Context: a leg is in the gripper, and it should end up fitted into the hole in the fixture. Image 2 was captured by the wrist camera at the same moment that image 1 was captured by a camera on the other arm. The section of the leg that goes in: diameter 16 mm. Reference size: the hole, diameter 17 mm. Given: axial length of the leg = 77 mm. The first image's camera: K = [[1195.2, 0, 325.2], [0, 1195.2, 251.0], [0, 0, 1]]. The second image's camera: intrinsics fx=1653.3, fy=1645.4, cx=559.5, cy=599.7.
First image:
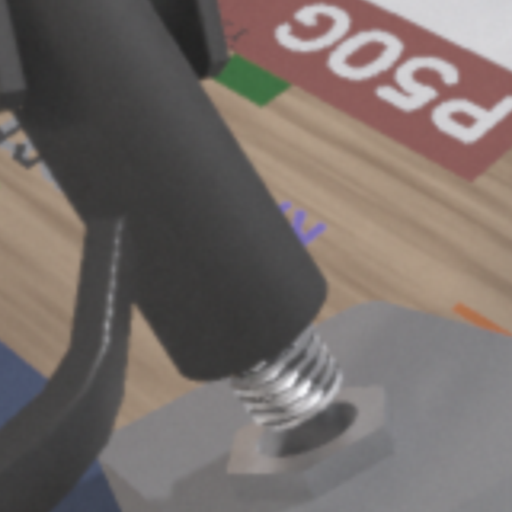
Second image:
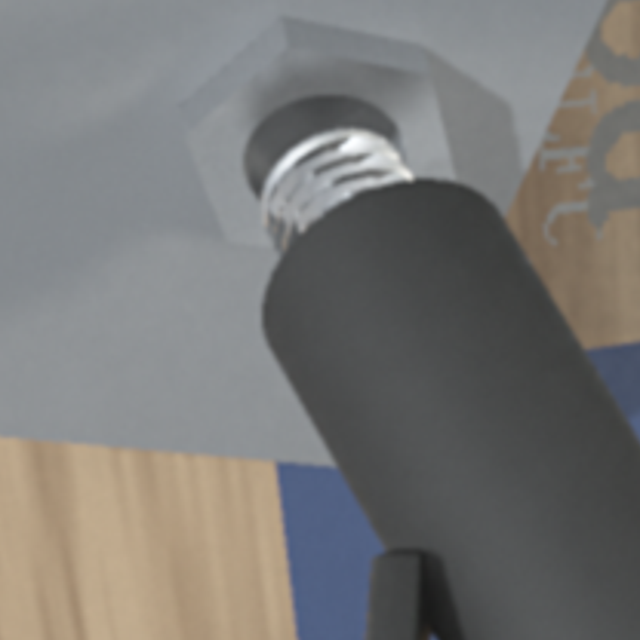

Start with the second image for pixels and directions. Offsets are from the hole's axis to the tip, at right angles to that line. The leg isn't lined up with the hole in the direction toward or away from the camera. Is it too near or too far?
Too near

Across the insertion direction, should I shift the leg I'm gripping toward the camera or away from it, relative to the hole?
I should shift it away from the camera.

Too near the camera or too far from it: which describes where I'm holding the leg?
Too near the camera.

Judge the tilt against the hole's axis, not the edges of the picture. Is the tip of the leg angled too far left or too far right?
Too far left

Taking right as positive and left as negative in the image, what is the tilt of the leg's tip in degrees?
-14°
